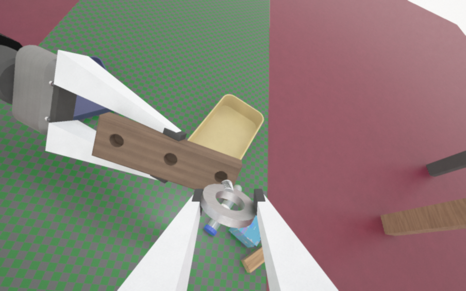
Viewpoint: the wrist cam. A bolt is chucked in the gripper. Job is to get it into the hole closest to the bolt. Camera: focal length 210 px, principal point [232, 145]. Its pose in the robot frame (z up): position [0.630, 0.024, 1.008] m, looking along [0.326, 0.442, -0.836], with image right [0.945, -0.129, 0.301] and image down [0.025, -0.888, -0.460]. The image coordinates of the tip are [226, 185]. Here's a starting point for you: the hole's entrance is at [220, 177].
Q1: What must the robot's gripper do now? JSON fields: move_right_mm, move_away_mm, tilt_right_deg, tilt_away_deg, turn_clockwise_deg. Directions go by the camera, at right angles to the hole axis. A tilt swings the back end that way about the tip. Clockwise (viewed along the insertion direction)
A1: {"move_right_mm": -4.9, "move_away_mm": 0.4, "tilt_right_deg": -4, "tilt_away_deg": 0, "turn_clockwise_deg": 0}
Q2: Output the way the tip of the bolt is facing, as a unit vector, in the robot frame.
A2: [0.22, 0.71, -0.67]
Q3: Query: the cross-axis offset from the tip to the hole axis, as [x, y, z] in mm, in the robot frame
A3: [-4.6, 0.5, -1.5]
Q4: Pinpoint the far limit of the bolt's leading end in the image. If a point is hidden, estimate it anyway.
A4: [226, 190]
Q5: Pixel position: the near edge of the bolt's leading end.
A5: [226, 179]
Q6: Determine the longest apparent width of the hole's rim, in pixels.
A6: 13 px
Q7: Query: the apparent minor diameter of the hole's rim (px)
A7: 12 px
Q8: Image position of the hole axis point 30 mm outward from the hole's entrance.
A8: [219, 197]
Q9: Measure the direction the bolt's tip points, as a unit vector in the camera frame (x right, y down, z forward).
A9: [-0.09, -0.32, 0.94]
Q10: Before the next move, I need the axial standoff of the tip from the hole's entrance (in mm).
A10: 13.5 mm
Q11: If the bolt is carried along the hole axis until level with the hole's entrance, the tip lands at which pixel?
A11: [226, 177]
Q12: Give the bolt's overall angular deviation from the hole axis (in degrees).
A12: 4°
